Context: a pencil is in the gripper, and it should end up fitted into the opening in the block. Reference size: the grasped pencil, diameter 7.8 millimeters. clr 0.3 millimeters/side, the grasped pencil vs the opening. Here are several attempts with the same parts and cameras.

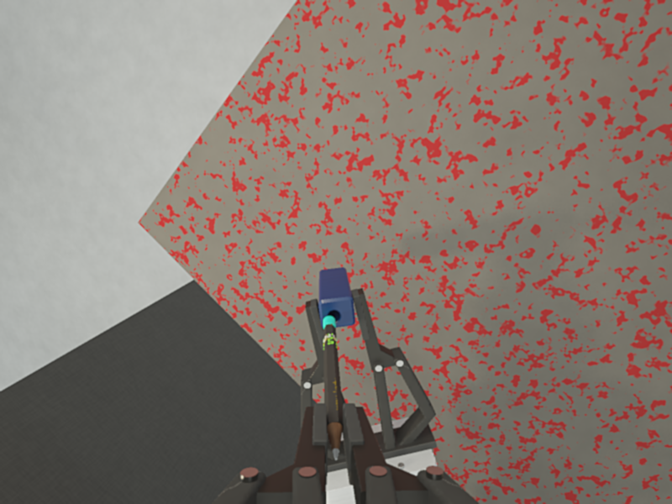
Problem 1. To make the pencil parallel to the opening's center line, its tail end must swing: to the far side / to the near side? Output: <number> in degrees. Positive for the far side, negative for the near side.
0

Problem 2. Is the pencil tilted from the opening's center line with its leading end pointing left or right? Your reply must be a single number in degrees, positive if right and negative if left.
0

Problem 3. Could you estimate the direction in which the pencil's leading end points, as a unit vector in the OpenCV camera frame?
[-0.04, -0.25, 0.97]

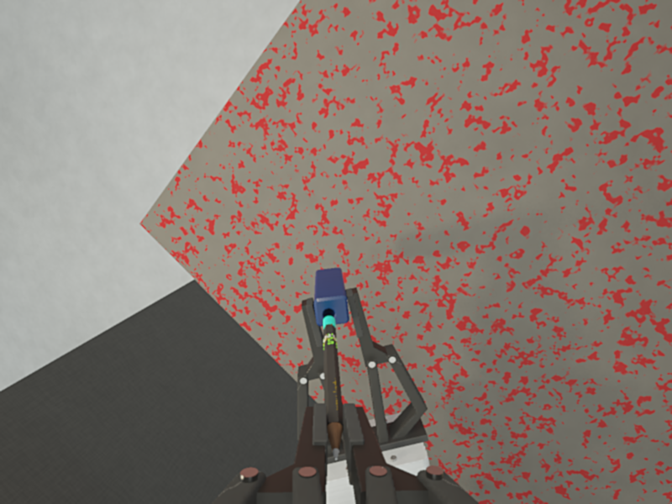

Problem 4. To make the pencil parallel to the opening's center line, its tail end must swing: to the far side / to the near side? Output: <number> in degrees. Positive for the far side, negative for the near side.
0

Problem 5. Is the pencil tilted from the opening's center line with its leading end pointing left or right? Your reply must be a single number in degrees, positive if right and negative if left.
0

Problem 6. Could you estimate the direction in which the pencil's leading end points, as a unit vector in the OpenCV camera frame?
[-0.04, -0.25, 0.97]
